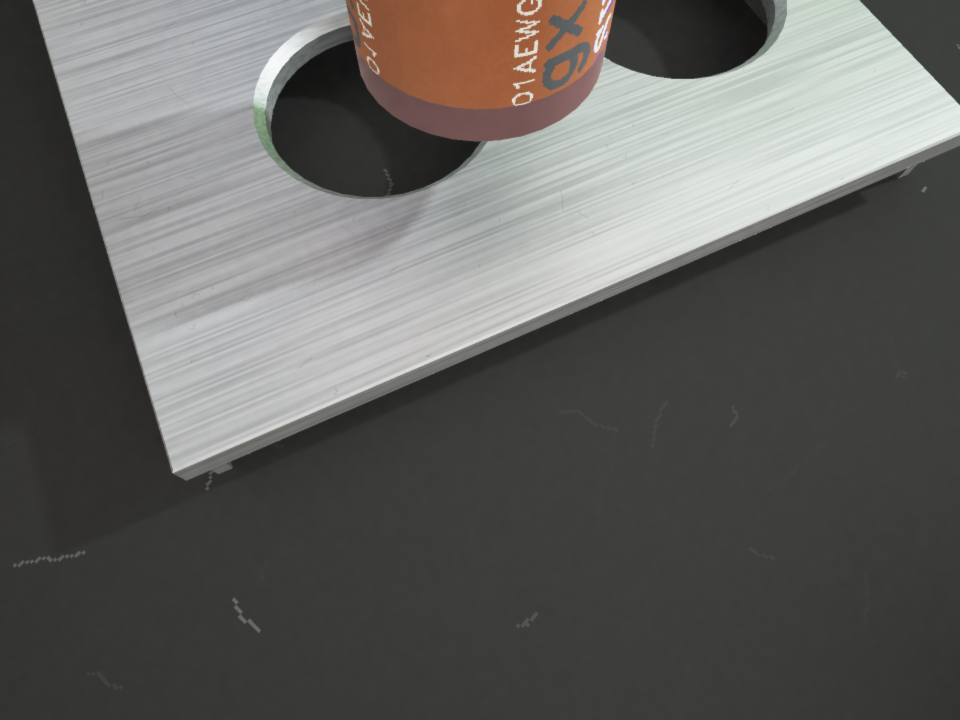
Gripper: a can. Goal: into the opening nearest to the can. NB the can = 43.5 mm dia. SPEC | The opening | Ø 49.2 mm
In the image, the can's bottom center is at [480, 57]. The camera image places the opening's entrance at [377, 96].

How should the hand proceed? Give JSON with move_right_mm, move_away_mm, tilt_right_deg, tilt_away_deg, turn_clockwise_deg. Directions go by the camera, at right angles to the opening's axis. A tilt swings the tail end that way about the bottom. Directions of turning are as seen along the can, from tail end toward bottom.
{"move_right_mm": -20.8, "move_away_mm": 13.0, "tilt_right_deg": 0, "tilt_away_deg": -3, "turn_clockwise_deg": 0}
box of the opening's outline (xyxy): [262, 13, 491, 190]
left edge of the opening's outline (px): [262, 105]
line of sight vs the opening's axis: 44°
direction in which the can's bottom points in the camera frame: [0.00, 0.43, 0.90]
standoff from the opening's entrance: 20.6 mm
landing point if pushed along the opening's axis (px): [480, 135]
